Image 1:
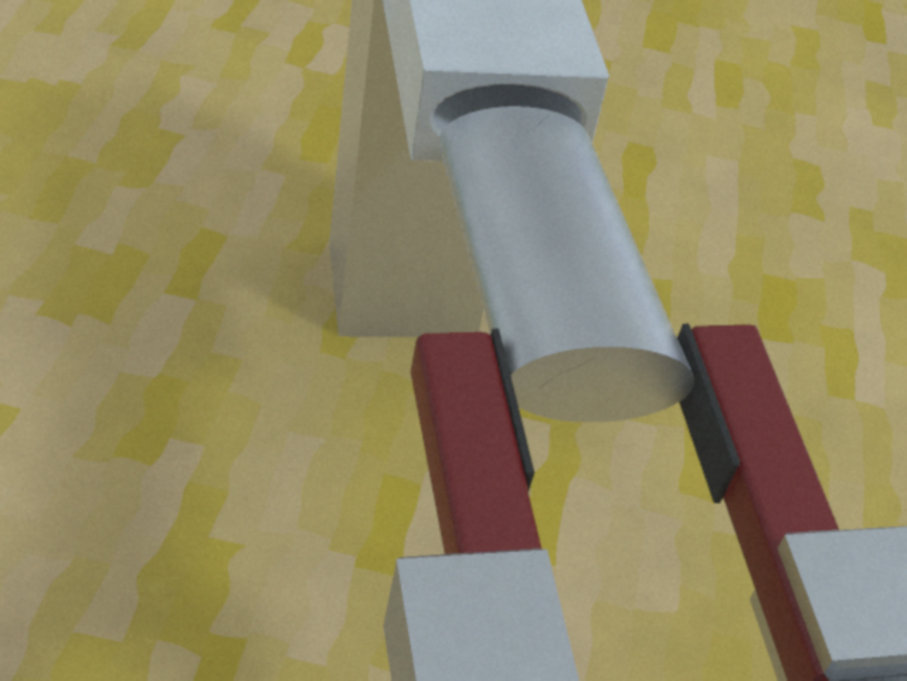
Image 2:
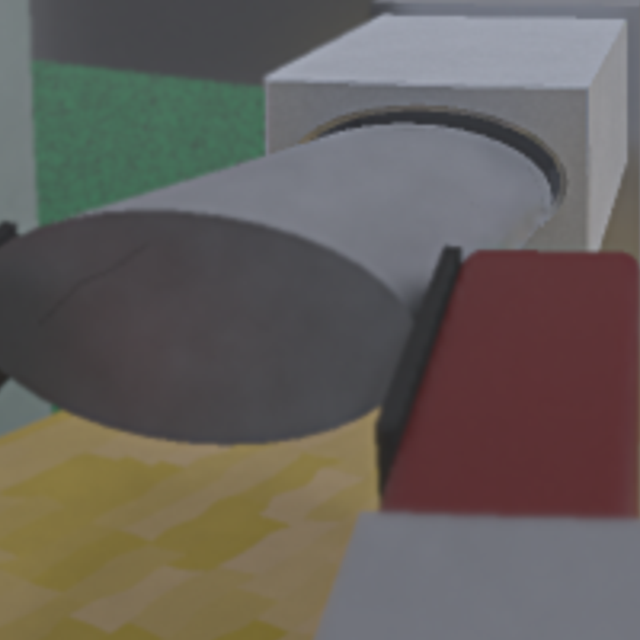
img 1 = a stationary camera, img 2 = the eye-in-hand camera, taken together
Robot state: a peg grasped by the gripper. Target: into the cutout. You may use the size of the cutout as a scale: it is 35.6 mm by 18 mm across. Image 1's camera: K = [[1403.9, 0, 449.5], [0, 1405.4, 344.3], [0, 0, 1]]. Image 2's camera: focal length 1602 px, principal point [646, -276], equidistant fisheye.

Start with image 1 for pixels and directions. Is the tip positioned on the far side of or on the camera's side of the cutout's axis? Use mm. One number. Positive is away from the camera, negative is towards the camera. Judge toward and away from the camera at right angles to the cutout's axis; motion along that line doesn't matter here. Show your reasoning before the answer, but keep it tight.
Image 1: tip at [514, 141], cutout at [508, 119]
Image 2: tip at [412, 193], cutout at [424, 179]
Let g be the gap along the axis, d the offset away from image 1's camera, and s the offset to the right in image 1
s ≈ 0.0 mm
In image 1 it looks 5.1 mm out along the axis: 0.6 g + 0.8 d = 5.1
In image 2 it looks 0.0 mm across the axis (right is positive): 0.88 d + 0.47 s = 0.0
Solving: g = 8.5 mm, d = 0.0 mm
So: 0.0
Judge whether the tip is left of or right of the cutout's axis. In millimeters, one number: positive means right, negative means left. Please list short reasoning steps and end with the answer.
Tip at [514, 141], cutout at [508, 119]
Gap along the axis ≈ 8.5 mm
Pushed straight in, it lands at [508, 119]
Its miss has a component of 0.1 px right
Scale that way ≈ 4.3 px/mm
Offset = 0.1 / 4.3 = 0.0 mm
So: 0.0
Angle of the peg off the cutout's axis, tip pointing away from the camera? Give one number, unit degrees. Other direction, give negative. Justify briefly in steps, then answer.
If it were straight, the peg would be seen about 37° from end-on
It's seen about 32° from end-on
Its rear end leans 37 - 32 = 5° towards the camera, so its tip points away from the camera
So: 5
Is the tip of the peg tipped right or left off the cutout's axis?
Left
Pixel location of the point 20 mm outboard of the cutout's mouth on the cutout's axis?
[522, 171]
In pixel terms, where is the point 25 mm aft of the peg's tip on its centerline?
[535, 199]
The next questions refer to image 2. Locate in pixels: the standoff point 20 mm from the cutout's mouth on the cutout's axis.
[393, 214]
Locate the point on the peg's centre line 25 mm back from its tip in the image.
[368, 219]
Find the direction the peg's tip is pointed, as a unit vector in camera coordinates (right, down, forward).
[0.05, 0.17, 0.98]
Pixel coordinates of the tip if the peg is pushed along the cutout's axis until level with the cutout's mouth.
[424, 179]
